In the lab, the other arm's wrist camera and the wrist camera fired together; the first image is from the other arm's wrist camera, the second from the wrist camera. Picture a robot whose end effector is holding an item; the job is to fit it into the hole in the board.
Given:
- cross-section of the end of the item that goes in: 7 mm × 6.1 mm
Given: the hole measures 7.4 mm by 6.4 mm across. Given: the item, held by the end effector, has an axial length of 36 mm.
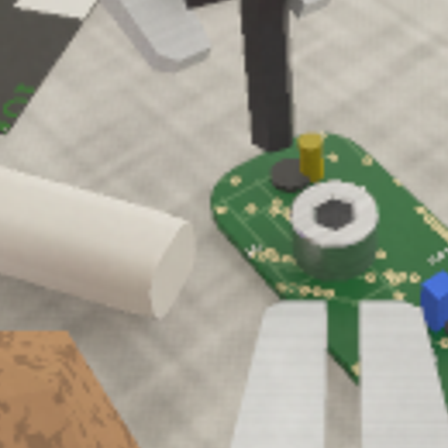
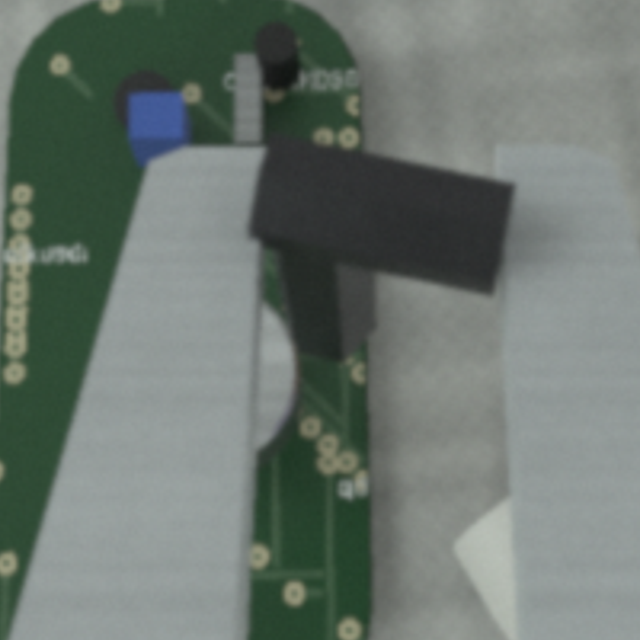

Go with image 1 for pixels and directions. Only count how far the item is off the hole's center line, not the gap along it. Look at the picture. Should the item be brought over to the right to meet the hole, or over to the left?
right
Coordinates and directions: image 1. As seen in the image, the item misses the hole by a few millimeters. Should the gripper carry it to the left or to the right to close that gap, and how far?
To the right, 9.1 mm
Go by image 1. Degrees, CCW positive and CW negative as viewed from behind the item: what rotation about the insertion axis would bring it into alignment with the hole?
14°
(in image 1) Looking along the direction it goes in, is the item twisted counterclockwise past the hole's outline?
No.
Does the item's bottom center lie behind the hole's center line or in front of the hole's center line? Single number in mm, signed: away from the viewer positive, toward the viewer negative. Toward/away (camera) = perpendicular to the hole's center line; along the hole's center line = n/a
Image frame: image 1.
-5.1
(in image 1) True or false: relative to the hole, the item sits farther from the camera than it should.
False
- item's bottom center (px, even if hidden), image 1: (273, 139)
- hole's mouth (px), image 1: (334, 211)
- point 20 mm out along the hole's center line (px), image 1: (332, 125)
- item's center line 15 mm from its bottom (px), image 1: (268, 64)
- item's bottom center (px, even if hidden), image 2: (329, 318)
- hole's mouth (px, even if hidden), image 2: (208, 372)
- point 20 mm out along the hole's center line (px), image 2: (189, 319)
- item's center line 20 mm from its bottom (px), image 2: (323, 251)
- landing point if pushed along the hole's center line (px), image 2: (335, 378)
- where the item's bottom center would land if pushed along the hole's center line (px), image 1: (280, 237)
